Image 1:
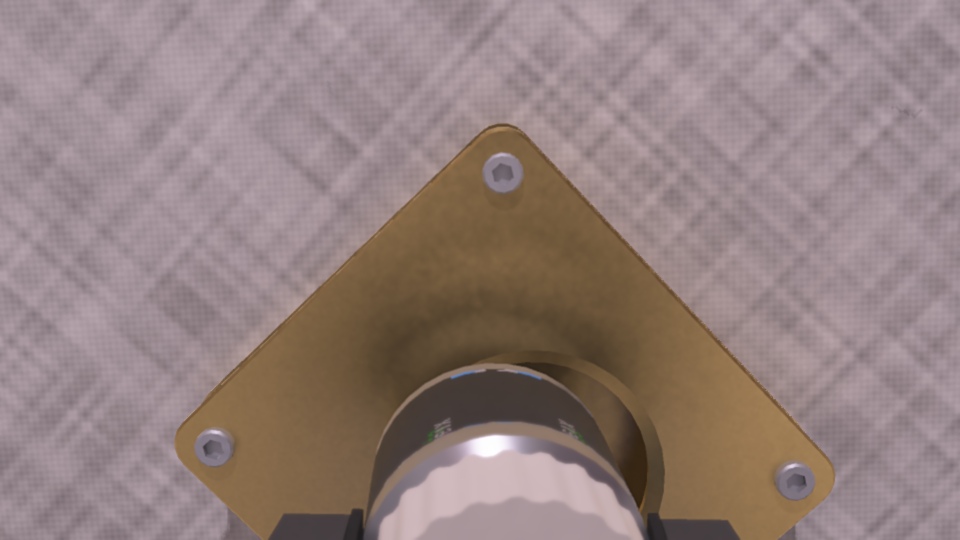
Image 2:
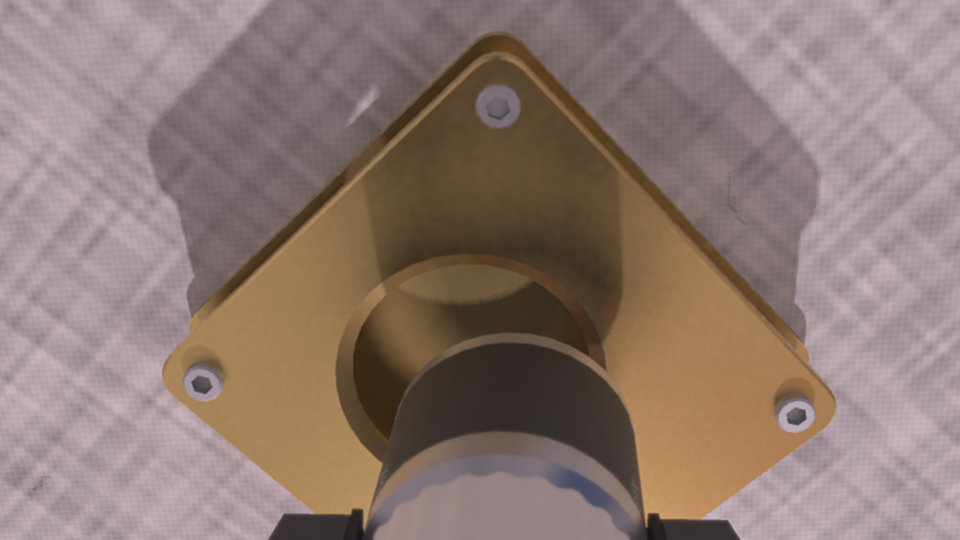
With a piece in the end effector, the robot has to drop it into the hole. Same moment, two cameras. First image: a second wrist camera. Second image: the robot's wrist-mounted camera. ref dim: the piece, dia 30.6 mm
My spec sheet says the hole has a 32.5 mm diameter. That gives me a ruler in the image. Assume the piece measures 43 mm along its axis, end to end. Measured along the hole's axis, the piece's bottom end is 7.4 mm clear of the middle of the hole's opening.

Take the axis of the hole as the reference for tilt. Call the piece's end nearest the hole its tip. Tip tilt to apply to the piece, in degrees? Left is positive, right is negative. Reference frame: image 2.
+3°
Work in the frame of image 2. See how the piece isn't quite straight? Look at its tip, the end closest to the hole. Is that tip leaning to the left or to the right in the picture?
Right
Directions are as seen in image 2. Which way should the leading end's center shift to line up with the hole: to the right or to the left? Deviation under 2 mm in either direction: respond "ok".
left
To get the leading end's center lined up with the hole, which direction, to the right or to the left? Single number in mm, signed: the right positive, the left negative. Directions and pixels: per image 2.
-5.8
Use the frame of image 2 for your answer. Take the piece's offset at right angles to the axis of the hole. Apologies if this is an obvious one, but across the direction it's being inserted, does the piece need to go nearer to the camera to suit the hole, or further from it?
nearer
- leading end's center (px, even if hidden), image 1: x=491, y=472
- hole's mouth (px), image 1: x=532, y=478
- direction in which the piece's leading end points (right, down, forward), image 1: [-0.04, -0.18, 0.98]
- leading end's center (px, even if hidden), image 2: x=514, y=432
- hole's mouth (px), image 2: x=470, y=379
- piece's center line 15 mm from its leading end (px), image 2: x=509, y=500
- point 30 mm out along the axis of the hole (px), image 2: x=464, y=513
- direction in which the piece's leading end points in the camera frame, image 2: [0.07, -0.38, 0.92]
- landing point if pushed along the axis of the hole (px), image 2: x=513, y=403
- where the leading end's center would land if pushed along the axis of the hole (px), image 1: x=491, y=452
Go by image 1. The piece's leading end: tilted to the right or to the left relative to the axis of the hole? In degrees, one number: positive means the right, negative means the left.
-3
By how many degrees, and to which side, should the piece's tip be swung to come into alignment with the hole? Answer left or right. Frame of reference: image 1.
3 degrees, right
